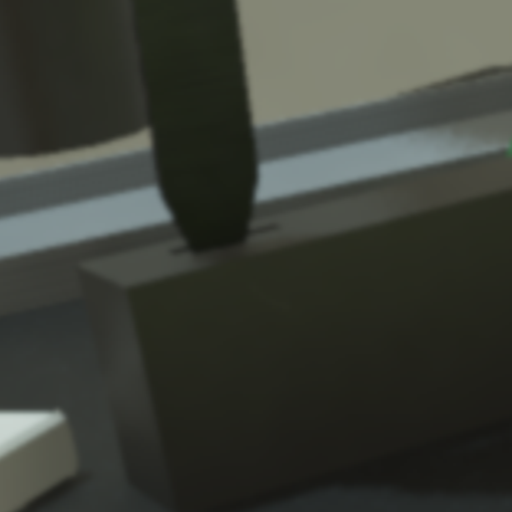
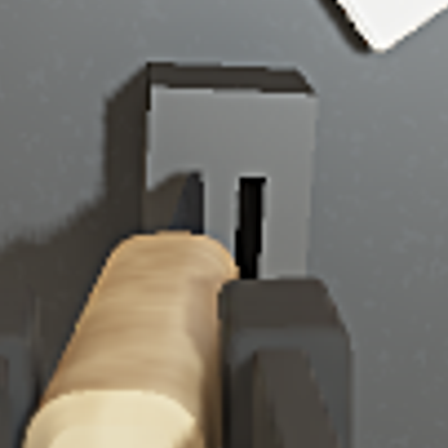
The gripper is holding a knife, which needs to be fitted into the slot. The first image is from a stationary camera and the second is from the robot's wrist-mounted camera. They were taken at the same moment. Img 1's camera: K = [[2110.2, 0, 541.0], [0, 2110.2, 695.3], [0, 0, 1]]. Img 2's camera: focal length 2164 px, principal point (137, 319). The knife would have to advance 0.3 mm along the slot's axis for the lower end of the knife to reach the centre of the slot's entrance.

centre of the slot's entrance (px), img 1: (225, 239)
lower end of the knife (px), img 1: (219, 248)
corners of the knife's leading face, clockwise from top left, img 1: (191, 254), (243, 241), (246, 242), (193, 255)
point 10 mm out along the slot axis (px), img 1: (209, 161)
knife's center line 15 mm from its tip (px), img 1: (202, 130)
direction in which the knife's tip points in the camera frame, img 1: [0.07, 0.88, 0.48]
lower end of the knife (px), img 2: (200, 212)
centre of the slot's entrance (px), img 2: (248, 239)
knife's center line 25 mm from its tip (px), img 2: (187, 256)
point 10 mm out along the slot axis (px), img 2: (253, 254)
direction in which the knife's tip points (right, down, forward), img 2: [0.09, -0.24, 0.97]
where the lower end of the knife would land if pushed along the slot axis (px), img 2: (200, 211)
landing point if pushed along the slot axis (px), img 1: (219, 250)

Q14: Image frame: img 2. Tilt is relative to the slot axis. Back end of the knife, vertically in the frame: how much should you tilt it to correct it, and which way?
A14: 2°, up

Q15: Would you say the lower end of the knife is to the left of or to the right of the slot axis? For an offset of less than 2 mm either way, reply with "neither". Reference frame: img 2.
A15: left

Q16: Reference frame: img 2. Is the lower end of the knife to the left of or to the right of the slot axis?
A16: left

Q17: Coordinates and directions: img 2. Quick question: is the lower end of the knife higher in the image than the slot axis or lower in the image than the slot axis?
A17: higher

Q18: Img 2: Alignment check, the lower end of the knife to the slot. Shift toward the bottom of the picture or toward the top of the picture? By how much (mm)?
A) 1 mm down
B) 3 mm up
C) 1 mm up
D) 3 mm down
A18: D

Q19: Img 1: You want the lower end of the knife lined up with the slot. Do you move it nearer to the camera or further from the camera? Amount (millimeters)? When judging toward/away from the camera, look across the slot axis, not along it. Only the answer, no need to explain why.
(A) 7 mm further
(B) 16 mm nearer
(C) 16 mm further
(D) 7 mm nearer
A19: A
